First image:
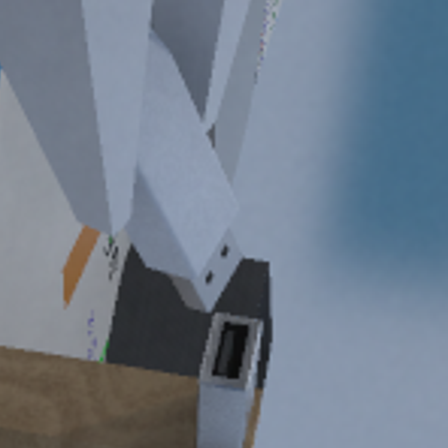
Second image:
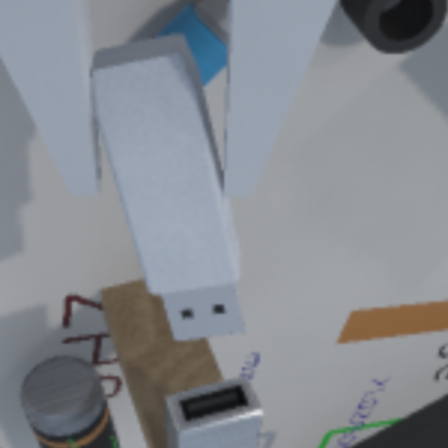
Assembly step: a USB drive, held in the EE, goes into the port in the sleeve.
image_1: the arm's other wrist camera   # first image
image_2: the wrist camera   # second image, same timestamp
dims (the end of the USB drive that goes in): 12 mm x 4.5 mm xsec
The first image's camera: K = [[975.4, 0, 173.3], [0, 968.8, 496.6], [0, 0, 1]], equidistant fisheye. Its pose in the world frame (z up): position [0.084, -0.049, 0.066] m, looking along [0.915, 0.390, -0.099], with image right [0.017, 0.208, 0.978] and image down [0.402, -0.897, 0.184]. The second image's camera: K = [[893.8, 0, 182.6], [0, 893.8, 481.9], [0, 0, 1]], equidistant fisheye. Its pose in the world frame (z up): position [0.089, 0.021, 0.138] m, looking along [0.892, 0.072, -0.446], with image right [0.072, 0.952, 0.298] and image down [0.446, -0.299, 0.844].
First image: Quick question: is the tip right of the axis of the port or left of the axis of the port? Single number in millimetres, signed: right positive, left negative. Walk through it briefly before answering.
Tip at [215, 281], port at [231, 350]
Gap along the axis ≈ 18.0 mm
Pushed straight in, it lands at [211, 347]
Its miss has a component of 19.4 px left
Scale that way ≈ 5.66 px/mm
Offset = 19.4 / 5.66 = 3.4 mm
So: -3.4
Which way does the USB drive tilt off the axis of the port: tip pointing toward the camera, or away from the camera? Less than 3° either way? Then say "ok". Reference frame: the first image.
Away
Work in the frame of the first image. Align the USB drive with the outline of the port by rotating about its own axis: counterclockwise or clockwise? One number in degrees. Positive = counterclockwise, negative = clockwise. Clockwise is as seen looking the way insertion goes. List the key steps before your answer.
Across its tip, its midline runs from [197, 310] to [232, 253]
Matched to the port, that would run from [208, 312] to [221, 252]
So it's rolled about 19° clockwise
So: +19
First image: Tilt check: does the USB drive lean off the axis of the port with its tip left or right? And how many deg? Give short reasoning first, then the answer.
Tip at [215, 281]
30 mm back along its center line: [154, 161]
If it were straight, that would be at [221, 143]
The difference has a component of 66.0 px left
At about 7.25 px/mm, that's 66.0 / 7.25 = 9.1 mm
Its rear end leans asin(9.1 / 30) = 18° that way, so its tip points right
So: 18° right
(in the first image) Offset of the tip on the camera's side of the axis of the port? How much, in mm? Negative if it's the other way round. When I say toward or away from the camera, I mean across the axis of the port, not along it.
-0.4
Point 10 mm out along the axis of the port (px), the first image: [233, 315]
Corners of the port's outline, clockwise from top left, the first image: [224, 321], [250, 325], [238, 380], [211, 375]
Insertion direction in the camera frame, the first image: [0.00, 0.47, 0.88]
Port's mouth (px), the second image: [213, 402]
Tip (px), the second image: [210, 329]
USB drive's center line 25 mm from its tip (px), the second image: [177, 205]
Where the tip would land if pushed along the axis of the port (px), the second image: [207, 388]
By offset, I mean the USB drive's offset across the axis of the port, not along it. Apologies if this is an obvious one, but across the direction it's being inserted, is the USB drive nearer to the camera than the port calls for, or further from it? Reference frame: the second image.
further
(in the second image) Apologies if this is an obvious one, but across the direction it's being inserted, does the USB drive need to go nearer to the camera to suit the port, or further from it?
nearer
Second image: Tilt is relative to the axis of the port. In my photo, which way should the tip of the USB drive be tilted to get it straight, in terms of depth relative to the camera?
Away from the camera
